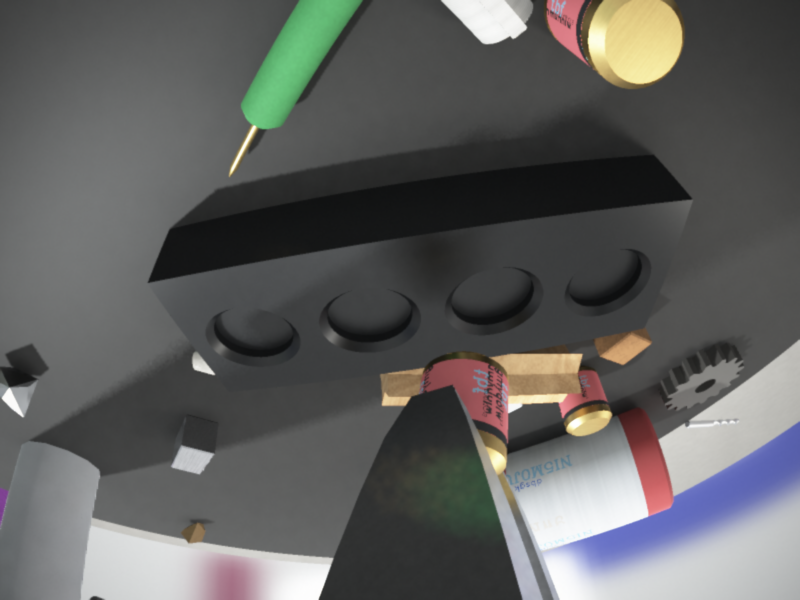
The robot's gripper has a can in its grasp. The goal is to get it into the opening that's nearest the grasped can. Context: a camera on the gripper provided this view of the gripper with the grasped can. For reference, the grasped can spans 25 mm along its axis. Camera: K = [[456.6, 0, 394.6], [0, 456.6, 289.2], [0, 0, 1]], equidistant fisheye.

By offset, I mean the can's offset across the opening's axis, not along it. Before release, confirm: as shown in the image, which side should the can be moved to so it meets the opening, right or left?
Right

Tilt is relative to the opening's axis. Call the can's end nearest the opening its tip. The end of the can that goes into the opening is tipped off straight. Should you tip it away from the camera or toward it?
toward

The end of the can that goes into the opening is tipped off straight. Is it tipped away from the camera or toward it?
away

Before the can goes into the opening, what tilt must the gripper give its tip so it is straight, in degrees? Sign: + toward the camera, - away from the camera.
+7°

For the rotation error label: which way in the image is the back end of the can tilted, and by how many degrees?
Left, 13°

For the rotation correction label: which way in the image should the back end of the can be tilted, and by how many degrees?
Right, 13°

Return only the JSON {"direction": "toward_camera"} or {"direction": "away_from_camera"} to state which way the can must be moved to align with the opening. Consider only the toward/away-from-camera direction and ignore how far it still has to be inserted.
{"direction": "toward_camera"}

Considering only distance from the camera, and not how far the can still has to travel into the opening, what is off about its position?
It is too far from the camera
